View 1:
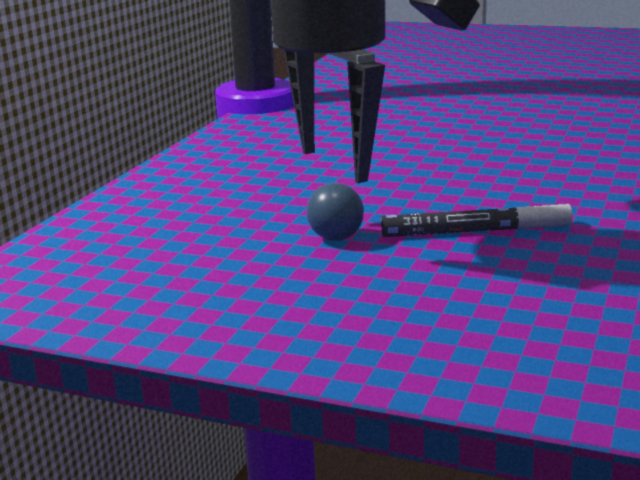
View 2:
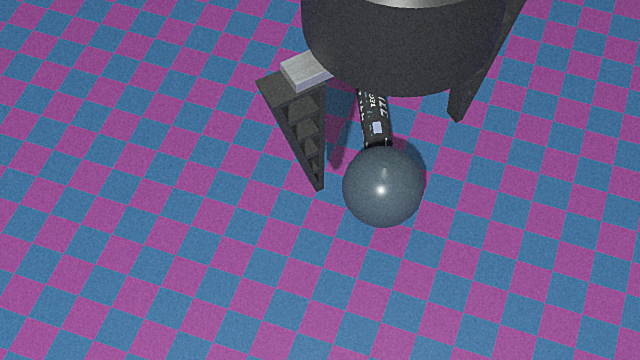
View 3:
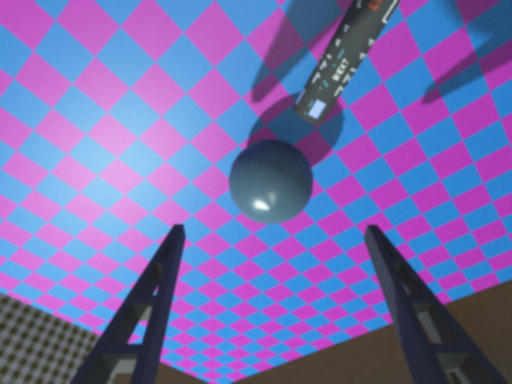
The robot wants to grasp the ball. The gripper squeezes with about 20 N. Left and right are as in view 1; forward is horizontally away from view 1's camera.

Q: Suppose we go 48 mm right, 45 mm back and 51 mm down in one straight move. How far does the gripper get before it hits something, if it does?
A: About 33 mm
